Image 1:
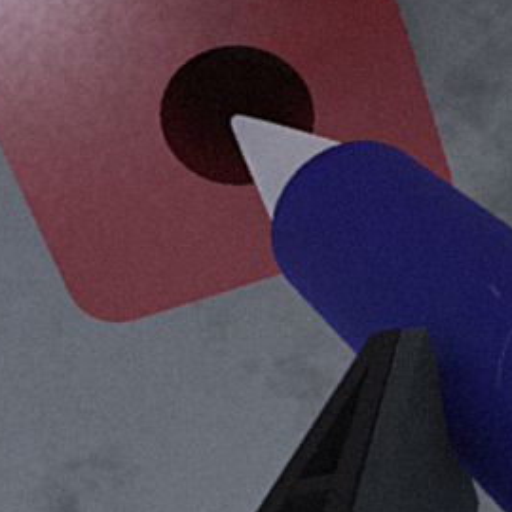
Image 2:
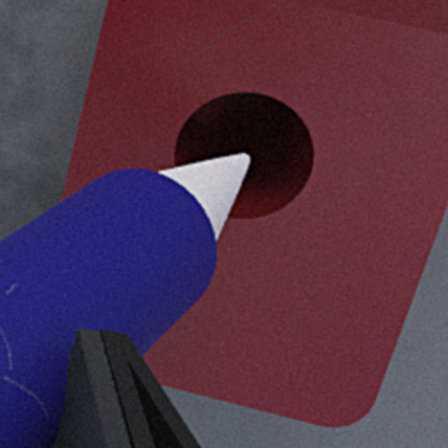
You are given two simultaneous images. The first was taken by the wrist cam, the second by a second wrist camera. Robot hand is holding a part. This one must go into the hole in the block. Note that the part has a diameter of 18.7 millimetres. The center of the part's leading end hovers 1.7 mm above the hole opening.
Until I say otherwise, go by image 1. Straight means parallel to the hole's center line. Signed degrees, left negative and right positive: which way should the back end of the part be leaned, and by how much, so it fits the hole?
-17°

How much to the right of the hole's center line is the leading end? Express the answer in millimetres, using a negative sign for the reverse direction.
0.0

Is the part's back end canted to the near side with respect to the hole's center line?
yes
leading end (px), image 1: (238, 121)
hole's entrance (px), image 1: (238, 116)
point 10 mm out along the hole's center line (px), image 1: (237, 144)
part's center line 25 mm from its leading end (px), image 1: (301, 177)
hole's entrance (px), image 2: (243, 156)
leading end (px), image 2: (243, 159)
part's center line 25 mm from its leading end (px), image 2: (187, 205)
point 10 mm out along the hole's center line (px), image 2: (244, 181)
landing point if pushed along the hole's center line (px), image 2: (243, 156)
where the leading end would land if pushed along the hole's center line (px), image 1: (238, 117)

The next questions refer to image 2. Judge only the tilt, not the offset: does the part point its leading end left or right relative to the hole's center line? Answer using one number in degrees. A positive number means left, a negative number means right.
-17

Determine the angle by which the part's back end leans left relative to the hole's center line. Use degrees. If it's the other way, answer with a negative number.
17
